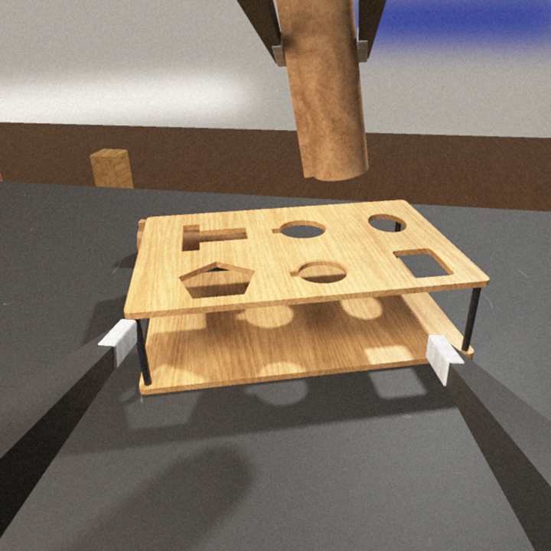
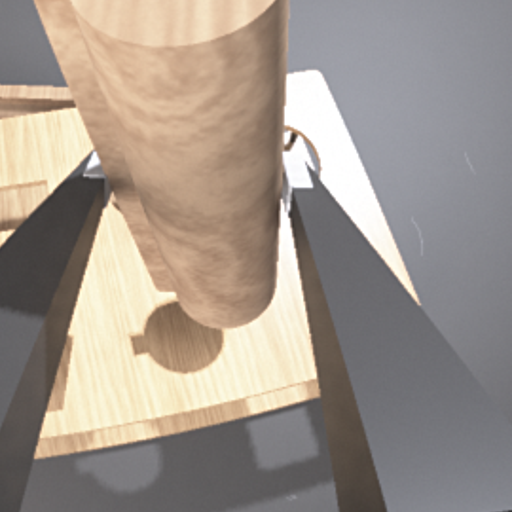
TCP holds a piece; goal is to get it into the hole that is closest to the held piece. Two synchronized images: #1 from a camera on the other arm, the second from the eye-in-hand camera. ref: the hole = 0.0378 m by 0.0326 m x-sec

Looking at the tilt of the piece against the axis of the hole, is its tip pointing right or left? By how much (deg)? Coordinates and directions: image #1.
Right, 9°
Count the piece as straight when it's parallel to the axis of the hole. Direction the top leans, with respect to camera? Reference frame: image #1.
Toward the camera.
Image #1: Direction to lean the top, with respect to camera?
Away from the camera.
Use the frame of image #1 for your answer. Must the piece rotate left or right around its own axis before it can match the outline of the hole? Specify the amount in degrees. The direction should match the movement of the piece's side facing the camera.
Right, 17°
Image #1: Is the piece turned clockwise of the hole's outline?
Yes.
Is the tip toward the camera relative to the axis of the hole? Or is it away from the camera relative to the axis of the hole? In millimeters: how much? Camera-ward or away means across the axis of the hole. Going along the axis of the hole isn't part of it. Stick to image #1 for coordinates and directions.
Toward, 2 mm
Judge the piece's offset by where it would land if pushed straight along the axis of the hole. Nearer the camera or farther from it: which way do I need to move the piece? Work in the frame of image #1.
Farther from it.
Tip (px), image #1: (340, 170)
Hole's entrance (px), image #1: (322, 270)
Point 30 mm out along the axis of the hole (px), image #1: (323, 228)
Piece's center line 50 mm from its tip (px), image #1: (329, 82)
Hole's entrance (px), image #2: (184, 334)
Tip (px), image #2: (225, 279)
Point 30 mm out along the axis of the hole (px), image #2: (188, 311)
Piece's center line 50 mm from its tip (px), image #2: (215, 213)
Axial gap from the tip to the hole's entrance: 68 mm
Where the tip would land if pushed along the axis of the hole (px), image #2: (207, 339)
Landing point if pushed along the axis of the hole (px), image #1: (336, 272)
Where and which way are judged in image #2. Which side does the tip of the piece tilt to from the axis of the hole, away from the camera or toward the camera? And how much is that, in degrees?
Away, 4°
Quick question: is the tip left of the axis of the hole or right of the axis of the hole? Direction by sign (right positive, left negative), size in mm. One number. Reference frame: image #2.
10
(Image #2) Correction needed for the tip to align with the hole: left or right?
Left
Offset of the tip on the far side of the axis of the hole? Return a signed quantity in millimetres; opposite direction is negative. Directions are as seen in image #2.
0
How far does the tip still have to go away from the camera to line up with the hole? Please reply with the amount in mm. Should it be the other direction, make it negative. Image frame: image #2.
0
